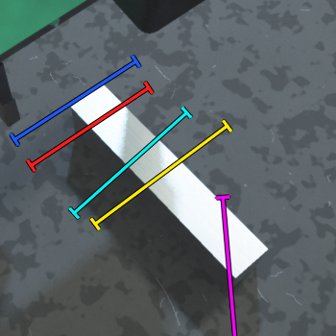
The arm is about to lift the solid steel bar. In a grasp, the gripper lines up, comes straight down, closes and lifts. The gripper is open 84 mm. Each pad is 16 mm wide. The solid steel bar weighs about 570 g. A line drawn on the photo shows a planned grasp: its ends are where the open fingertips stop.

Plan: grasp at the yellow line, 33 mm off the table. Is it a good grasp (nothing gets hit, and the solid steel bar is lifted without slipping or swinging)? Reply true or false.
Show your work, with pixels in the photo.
Open fingertips: (95, 224) and (227, 125)
Way in: clear.
Between the pads: nothing. They close 5 mm short of it.
Answer: false
